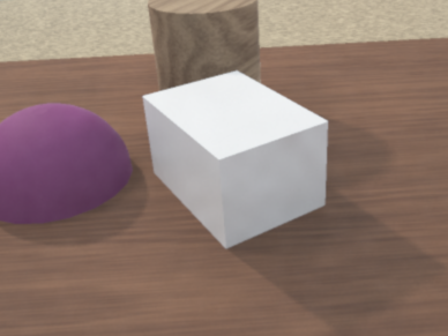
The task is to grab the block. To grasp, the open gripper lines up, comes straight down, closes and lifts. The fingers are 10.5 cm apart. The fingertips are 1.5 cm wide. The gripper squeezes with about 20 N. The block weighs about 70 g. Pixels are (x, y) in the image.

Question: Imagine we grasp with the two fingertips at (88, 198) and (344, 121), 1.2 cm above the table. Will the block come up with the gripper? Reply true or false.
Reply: true
